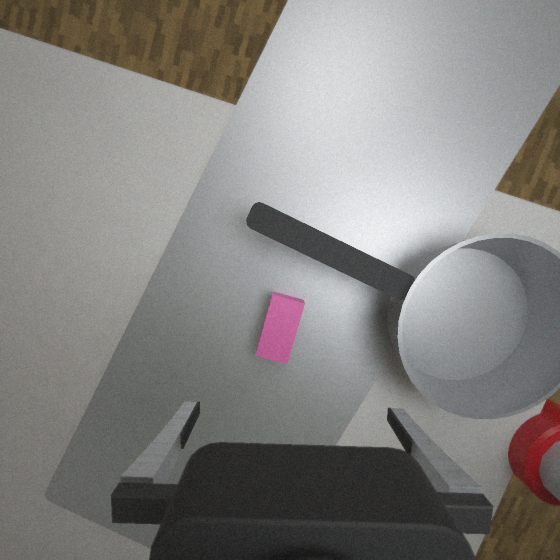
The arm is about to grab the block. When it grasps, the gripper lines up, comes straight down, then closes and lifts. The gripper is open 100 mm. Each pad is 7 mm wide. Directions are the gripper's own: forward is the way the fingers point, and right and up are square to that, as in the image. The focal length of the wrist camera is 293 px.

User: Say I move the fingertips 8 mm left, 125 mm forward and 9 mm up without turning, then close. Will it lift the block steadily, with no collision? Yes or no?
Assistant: Yes
